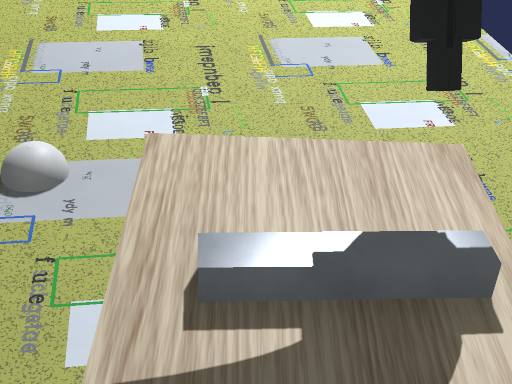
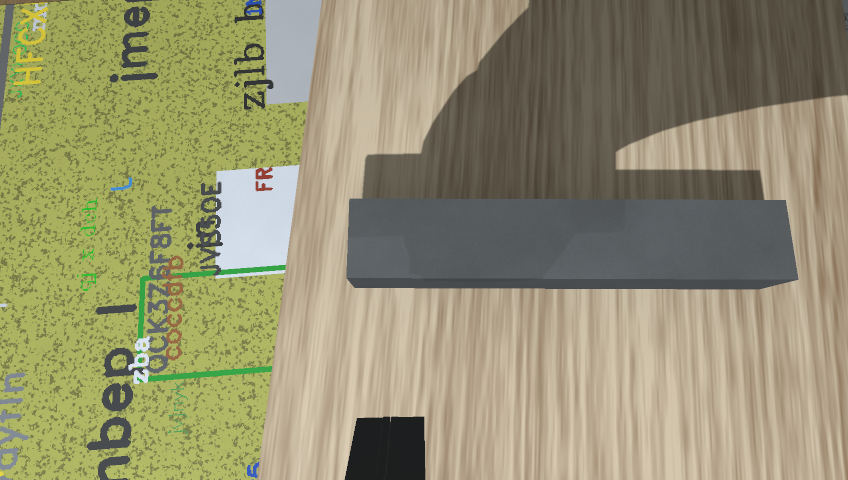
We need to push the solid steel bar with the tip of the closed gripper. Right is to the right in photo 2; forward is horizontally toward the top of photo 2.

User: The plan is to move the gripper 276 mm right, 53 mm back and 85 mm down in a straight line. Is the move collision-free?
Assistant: No.
